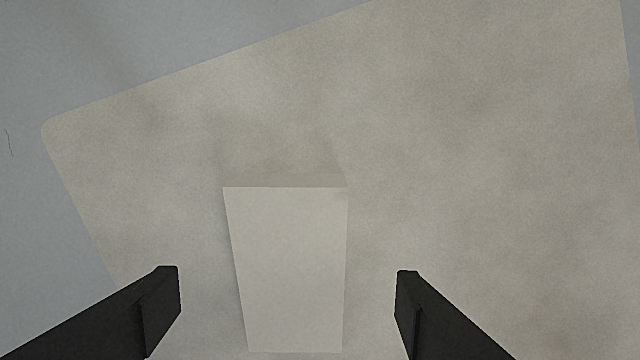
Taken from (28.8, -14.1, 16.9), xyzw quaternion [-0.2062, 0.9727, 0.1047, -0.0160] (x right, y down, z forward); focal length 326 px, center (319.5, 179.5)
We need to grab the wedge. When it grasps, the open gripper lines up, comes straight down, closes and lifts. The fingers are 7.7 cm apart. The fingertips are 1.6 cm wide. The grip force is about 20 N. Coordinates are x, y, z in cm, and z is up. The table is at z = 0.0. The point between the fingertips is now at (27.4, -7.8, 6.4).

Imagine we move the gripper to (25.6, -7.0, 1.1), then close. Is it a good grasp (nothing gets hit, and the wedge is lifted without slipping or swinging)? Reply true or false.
false

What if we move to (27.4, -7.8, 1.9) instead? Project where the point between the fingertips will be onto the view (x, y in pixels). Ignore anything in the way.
(297, 241)

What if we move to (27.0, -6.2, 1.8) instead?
(292, 270)
